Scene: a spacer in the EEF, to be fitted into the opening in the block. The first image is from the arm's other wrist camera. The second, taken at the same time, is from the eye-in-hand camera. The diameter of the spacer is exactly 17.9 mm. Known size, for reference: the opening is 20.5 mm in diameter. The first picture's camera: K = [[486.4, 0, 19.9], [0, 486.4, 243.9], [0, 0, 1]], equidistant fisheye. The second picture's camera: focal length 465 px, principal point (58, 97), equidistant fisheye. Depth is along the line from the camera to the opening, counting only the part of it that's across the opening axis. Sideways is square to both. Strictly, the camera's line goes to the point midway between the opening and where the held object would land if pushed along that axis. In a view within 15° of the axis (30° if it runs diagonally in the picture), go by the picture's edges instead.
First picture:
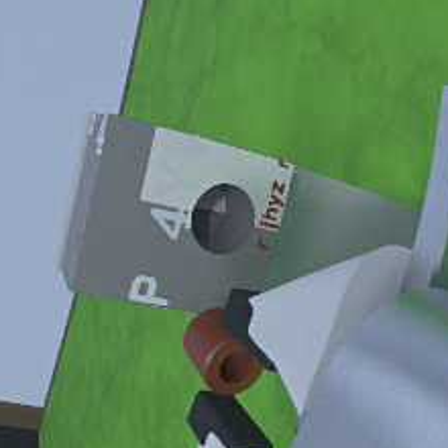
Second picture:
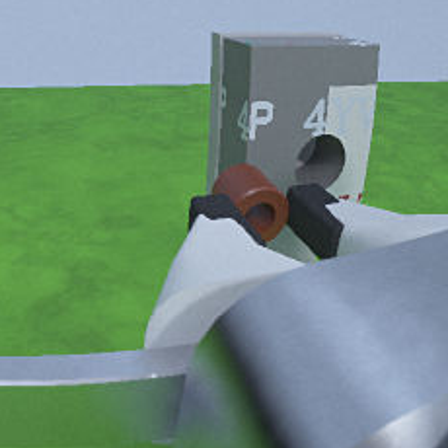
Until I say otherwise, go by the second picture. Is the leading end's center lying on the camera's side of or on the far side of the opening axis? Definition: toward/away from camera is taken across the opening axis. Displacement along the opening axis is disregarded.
camera's side
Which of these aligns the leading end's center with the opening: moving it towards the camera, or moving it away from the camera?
away
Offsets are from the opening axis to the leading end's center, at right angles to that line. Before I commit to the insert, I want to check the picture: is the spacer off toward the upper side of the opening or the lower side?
It's off toward the lower side in the picture.
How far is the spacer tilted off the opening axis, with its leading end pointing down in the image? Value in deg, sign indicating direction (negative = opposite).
-1
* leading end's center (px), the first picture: (212, 336)
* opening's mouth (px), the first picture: (223, 219)
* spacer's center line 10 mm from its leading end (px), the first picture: (224, 352)
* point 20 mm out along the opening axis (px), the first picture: (255, 234)
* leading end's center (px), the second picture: (239, 191)
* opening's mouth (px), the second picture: (321, 163)
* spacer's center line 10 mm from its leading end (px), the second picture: (250, 205)
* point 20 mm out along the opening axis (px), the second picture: (353, 186)
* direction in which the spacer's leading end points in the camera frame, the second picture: [0.04, -0.22, 0.98]
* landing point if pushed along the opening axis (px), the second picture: (231, 183)
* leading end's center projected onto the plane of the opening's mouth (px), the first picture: (204, 327)
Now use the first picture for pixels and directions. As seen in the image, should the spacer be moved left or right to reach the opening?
Right
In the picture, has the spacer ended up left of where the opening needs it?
Yes
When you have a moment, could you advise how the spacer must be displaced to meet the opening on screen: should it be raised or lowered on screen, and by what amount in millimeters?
Raised, 32.7 mm
